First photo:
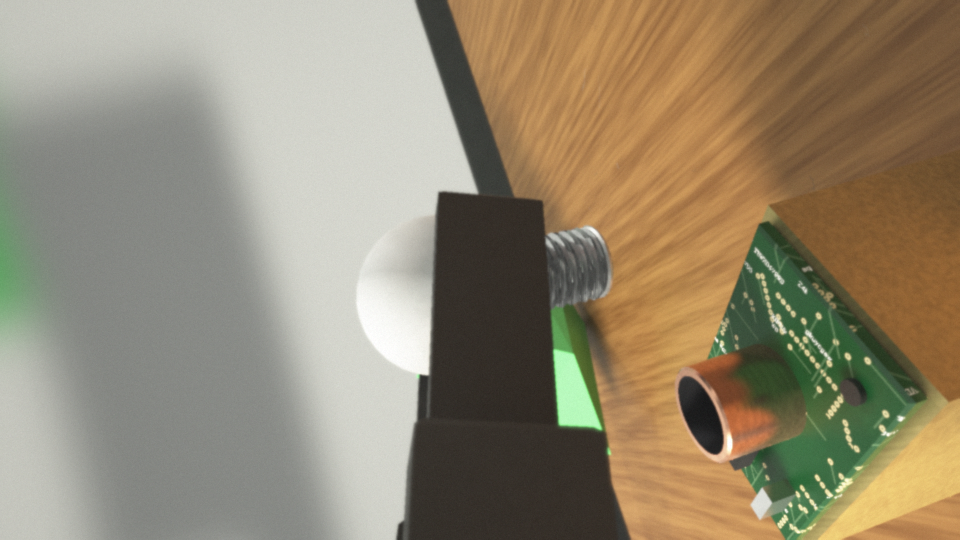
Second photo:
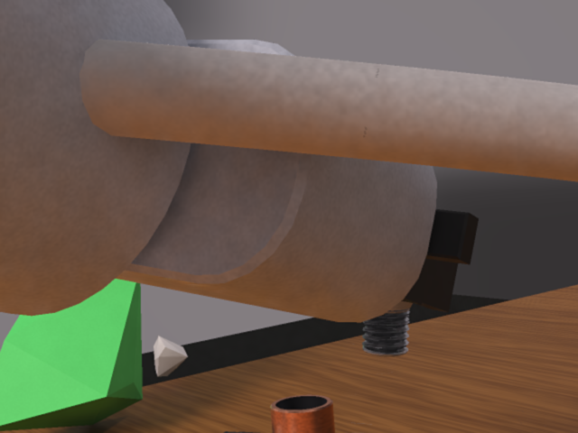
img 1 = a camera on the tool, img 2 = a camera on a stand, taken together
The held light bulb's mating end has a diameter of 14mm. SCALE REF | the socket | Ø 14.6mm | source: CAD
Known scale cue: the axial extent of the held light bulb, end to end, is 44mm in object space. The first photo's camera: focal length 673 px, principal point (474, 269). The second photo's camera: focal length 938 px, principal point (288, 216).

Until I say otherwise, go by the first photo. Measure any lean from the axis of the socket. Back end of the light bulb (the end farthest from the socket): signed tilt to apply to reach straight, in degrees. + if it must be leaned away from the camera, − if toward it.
7°

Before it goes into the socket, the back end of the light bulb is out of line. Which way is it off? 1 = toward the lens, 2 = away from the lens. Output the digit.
1

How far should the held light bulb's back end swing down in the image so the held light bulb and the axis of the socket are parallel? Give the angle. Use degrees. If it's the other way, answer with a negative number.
3

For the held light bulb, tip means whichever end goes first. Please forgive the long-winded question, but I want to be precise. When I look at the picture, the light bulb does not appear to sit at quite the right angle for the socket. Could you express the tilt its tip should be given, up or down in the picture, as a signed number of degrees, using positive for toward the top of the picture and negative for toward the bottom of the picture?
+3°

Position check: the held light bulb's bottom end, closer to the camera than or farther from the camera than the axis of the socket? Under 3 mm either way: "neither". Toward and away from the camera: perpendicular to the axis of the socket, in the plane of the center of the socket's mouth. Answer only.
neither

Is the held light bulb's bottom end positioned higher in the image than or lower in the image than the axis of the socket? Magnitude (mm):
higher, 32 mm
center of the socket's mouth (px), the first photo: (699, 415)
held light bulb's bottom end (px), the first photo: (596, 261)
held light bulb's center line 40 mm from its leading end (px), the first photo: (385, 306)
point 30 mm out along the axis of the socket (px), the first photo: (544, 468)
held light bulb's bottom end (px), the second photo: (384, 350)
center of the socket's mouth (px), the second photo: (301, 402)
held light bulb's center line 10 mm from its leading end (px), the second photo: (386, 318)
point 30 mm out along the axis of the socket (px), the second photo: (292, 296)
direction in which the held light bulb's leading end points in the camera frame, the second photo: [-0.03, 0.99, 0.13]
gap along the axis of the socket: 9 mm
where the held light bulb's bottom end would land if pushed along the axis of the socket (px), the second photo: (387, 379)
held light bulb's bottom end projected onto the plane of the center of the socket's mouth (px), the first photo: (639, 249)

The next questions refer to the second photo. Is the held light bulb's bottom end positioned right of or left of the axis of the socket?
right

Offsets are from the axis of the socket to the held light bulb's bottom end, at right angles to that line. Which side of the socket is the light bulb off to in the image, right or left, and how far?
Right, 25 mm

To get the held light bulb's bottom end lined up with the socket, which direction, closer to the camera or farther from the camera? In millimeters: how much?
closer, 20 mm
